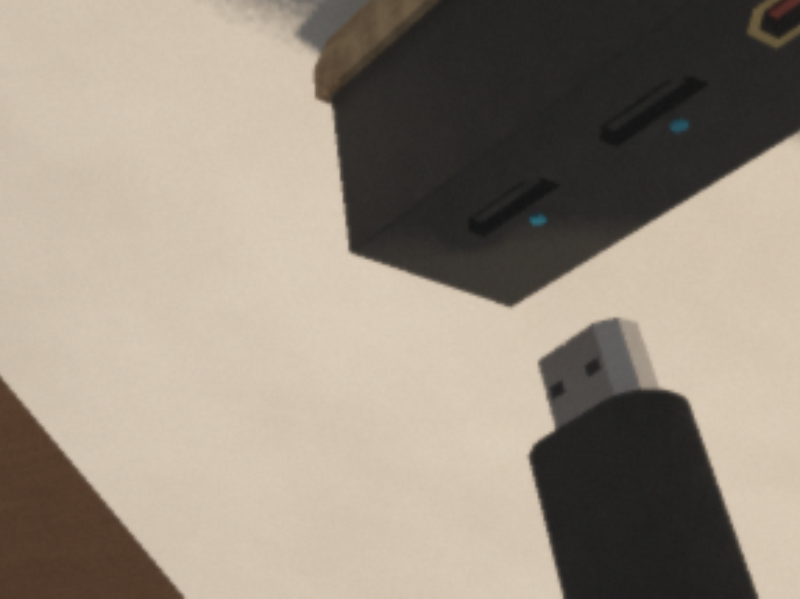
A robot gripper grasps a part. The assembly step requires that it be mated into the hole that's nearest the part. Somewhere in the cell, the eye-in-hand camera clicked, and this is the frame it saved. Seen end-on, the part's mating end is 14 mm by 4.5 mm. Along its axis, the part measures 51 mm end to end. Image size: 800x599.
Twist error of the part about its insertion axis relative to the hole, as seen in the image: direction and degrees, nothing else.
counterclockwise 7°

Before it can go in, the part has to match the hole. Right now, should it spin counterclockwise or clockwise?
clockwise

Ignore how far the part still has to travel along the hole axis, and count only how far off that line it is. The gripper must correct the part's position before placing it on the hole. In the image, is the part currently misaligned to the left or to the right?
To the right

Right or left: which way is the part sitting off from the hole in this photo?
right

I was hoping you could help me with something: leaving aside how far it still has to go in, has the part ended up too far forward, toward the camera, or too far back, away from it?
forward

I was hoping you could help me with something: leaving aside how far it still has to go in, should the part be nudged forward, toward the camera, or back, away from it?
back

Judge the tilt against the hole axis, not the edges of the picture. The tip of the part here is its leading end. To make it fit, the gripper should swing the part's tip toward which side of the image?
Right

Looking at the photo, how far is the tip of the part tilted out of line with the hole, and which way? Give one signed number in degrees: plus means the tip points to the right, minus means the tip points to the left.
-2°
